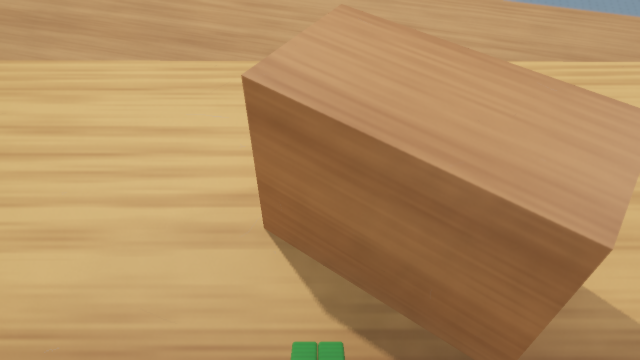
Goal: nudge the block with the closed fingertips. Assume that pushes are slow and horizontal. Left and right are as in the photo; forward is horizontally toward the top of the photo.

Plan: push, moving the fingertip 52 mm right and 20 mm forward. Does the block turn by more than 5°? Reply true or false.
true

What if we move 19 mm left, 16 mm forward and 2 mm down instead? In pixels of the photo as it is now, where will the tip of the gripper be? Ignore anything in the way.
[261, 306]

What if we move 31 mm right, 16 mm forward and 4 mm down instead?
[410, 309]

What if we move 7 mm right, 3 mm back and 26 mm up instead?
[345, 323]

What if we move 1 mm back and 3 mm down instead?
[319, 357]
